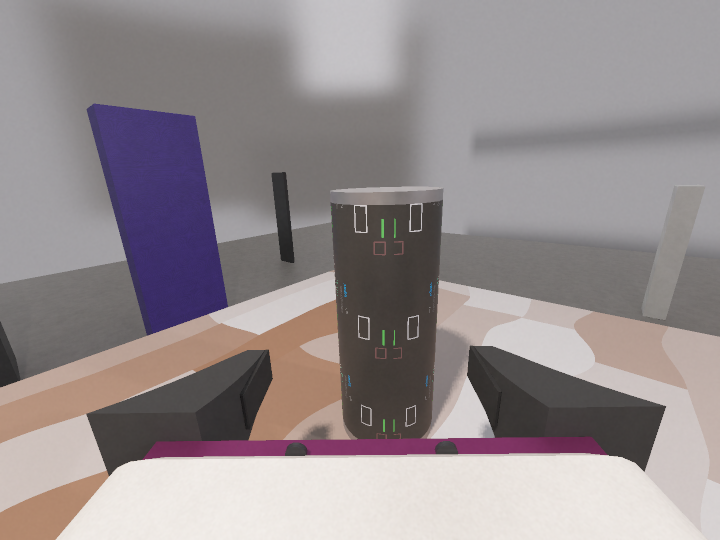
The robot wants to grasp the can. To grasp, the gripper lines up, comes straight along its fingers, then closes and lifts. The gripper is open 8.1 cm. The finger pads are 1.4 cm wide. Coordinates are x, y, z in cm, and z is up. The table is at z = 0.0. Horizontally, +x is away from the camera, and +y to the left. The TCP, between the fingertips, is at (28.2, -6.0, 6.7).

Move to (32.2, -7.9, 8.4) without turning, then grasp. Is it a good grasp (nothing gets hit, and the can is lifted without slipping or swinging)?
Yes
